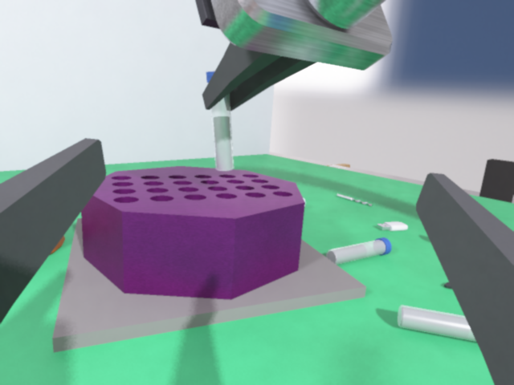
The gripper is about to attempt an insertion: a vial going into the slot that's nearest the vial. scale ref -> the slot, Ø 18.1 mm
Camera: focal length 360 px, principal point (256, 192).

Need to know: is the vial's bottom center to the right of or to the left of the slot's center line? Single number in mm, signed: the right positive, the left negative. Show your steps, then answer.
Bottom at (224, 169), slot at (226, 195)
Gap along the axis ≈ 22.2 mm
Pushed straight in, it lands at (223, 195)
Its miss has a component of 2.7 px to the left
Scale that way ≈ 1.2 px/mm
Offset = 2.7 / 1.2 = 2.3 mm
So: -2.3
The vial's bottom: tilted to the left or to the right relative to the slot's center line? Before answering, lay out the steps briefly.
Bottom at (224, 169)
50 mm back along its center line: (220, 107)
If it were straight, that would be at (227, 107)
The difference has a component of 7.0 px to the left
At about 1.28 px/mm, that's 7.0 / 1.28 = 5.5 mm
Its top leans asin(5.5 / 50) = 6° that way, so its bottom points to the right
So: right
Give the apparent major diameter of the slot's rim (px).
22
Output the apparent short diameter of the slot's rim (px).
5
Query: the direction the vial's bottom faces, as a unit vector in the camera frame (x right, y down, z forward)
[0.03, 0.93, 0.36]
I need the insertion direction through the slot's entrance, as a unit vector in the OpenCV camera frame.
[-0.07, 0.97, 0.24]
